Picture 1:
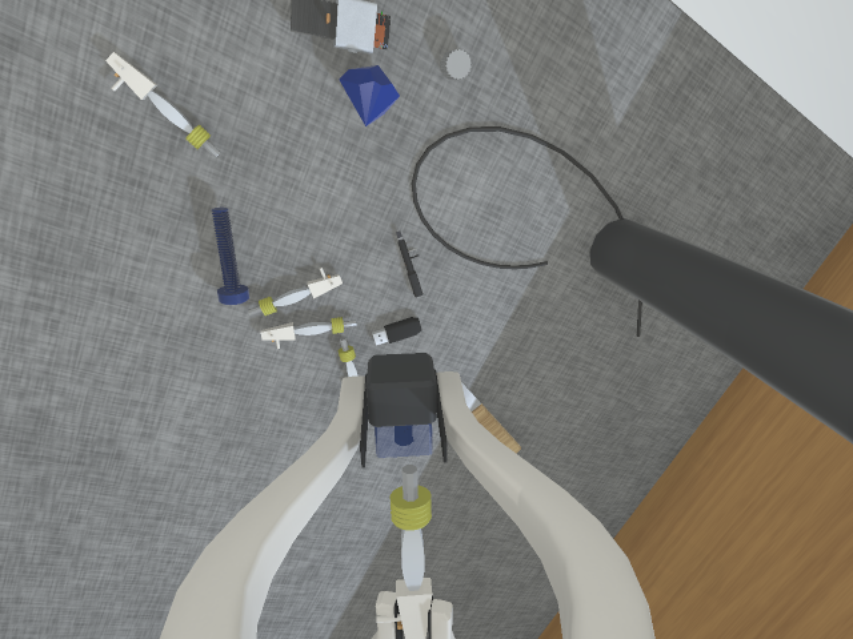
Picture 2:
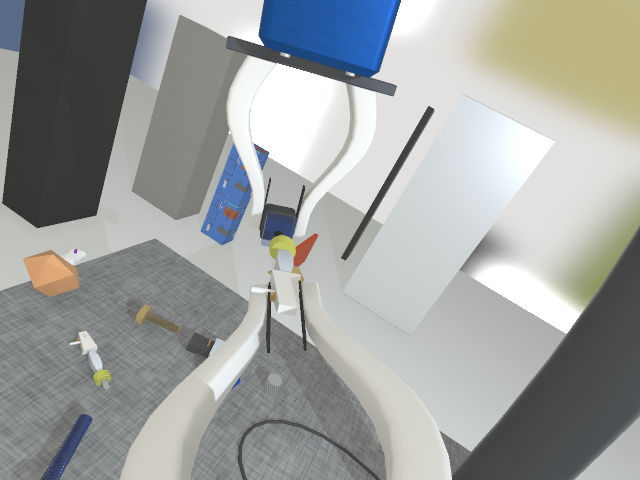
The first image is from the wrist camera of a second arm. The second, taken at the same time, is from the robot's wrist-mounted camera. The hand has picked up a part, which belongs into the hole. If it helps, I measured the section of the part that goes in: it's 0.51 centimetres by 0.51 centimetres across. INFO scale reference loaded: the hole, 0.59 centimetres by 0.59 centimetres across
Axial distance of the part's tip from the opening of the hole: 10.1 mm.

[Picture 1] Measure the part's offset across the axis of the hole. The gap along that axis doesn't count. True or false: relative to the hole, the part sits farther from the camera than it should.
False

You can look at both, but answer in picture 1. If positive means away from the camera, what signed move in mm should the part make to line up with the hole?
+2.8 mm
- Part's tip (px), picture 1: (409, 469)
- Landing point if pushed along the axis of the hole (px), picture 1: (408, 444)
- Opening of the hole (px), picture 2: (278, 235)
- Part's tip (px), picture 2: (281, 238)
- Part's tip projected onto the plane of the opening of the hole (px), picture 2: (281, 231)
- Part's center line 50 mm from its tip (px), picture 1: (413, 582)
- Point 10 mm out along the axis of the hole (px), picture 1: (405, 463)

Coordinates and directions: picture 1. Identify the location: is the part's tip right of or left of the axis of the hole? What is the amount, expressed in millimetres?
Right, 1.4 mm

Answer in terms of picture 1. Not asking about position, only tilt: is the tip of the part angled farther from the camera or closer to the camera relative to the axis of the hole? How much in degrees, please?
Farther, 3.8°

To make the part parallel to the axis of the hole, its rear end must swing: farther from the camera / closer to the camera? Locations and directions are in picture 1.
Farther
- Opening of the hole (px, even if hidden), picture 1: (404, 439)
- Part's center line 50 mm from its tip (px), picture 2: (284, 276)

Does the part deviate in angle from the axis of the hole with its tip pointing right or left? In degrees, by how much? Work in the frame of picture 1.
Right, 0.3°
